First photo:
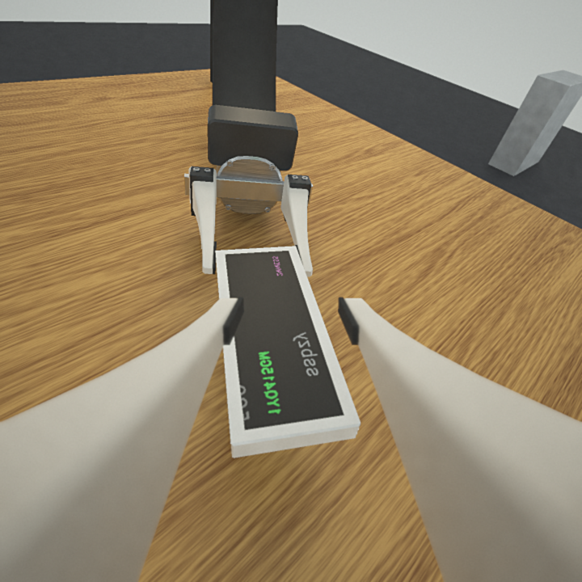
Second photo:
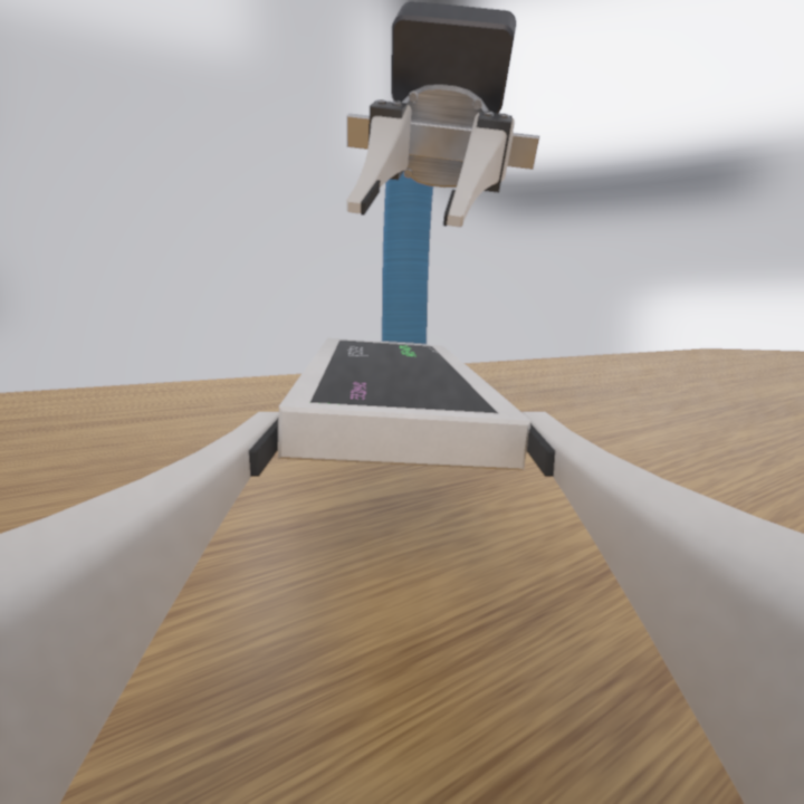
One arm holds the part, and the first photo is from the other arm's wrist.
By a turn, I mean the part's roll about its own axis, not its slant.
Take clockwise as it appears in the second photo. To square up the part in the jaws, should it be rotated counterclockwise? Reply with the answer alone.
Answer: yes
